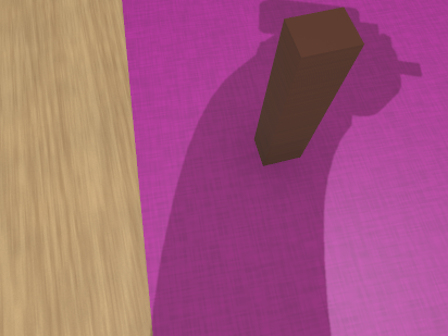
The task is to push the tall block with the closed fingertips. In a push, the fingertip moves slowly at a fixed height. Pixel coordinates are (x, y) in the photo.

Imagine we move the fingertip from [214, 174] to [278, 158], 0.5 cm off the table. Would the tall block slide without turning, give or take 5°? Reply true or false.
false
